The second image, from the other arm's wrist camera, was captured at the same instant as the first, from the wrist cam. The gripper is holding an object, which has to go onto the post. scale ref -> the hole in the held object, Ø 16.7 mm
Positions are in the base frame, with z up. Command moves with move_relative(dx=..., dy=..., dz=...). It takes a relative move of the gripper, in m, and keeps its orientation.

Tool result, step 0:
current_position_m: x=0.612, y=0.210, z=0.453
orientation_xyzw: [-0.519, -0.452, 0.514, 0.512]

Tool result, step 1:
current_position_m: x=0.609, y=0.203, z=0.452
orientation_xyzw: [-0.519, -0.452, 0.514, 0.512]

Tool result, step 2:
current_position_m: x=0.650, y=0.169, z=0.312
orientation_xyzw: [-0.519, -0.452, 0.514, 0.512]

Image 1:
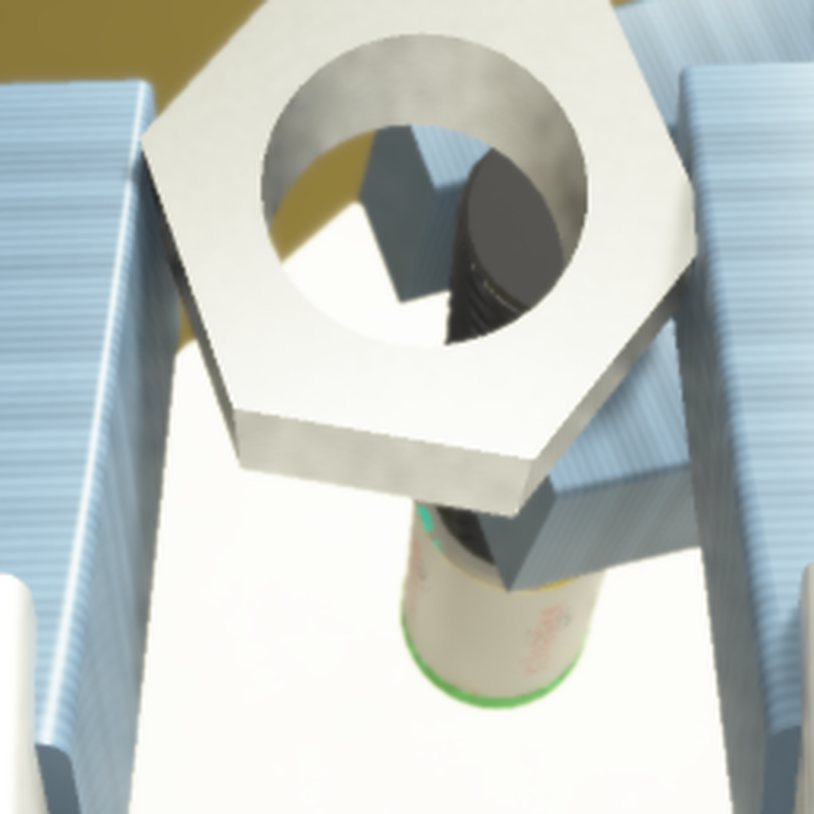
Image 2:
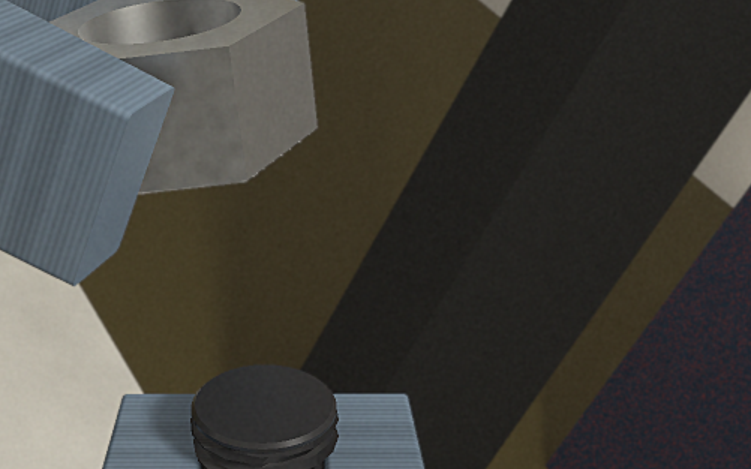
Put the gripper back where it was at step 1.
move_relative(dx=-0.041, dy=0.034, dz=0.140)
